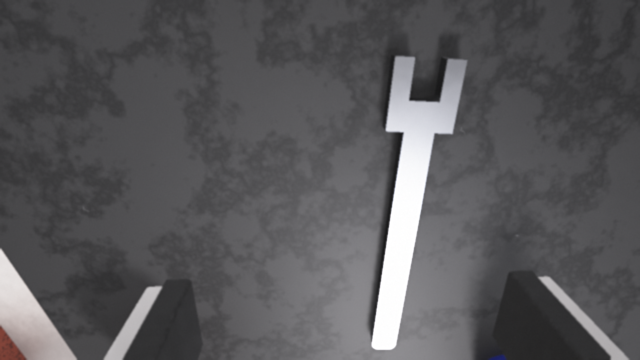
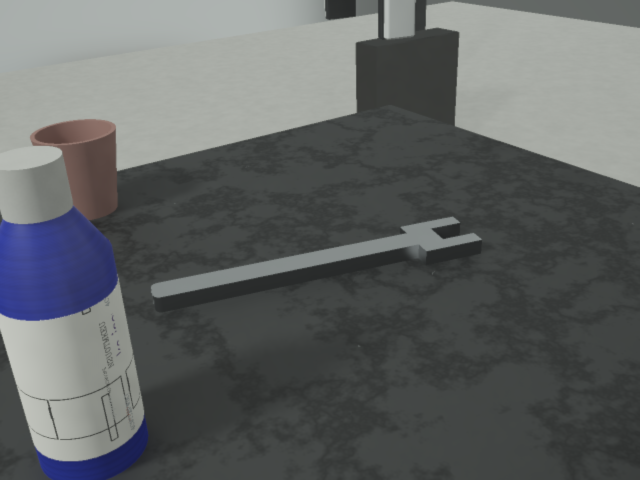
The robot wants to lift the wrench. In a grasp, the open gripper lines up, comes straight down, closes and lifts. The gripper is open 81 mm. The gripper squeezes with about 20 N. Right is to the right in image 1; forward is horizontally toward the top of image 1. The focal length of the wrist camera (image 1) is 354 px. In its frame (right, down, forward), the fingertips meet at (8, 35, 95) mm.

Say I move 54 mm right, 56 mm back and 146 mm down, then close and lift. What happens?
It's held firmly, and lifts cleanly.

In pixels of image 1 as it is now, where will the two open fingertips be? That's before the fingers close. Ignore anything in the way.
(343, 217) and (455, 215)

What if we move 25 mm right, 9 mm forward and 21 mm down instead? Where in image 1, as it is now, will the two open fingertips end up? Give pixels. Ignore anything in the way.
(293, 239) and (548, 233)
